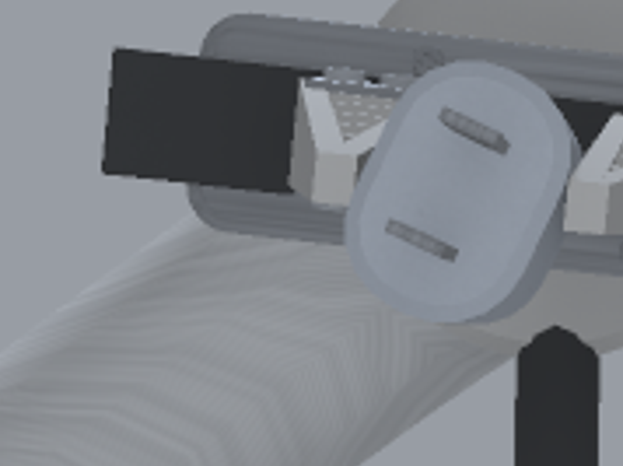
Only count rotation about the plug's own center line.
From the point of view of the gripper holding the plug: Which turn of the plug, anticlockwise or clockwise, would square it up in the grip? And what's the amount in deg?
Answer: clockwise, 19°
